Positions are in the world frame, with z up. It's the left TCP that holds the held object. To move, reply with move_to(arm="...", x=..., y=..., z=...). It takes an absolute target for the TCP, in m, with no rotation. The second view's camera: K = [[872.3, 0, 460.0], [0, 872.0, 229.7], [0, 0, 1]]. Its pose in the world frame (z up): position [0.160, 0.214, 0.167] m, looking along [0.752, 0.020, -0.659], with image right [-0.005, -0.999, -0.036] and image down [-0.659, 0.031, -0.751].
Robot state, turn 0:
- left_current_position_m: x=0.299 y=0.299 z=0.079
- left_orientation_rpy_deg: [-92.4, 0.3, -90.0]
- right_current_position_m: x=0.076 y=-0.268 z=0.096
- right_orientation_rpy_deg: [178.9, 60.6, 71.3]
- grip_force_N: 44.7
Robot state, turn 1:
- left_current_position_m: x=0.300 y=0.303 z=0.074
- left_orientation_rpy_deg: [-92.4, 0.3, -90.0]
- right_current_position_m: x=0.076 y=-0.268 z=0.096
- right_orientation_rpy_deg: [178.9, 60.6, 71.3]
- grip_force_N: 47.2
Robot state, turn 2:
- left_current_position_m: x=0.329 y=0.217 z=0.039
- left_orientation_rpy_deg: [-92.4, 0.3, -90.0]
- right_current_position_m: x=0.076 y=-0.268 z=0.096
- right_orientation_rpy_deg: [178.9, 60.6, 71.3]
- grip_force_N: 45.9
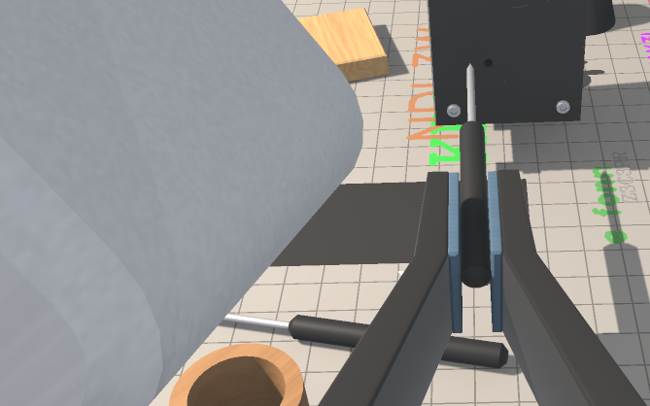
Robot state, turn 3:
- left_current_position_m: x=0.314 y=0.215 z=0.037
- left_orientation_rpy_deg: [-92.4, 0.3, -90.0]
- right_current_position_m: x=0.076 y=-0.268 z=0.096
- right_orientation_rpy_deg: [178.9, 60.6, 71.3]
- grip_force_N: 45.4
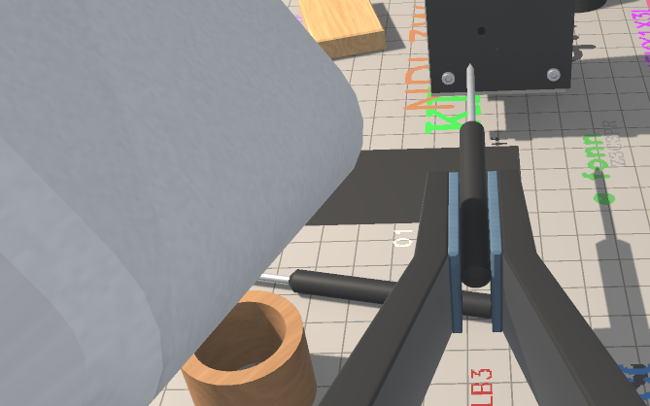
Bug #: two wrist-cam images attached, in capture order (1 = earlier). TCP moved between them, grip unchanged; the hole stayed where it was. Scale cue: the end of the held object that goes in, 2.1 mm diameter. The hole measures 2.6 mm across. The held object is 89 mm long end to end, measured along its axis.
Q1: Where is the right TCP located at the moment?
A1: x=0.076 y=-0.268 z=0.096

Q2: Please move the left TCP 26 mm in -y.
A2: move_to(arm="left", x=0.314, y=0.189, z=0.037)

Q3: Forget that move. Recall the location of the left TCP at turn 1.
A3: x=0.300 y=0.303 z=0.074

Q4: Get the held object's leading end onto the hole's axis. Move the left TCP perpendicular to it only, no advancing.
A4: move_to(arm="left", x=0.314, y=0.211, z=0.039)
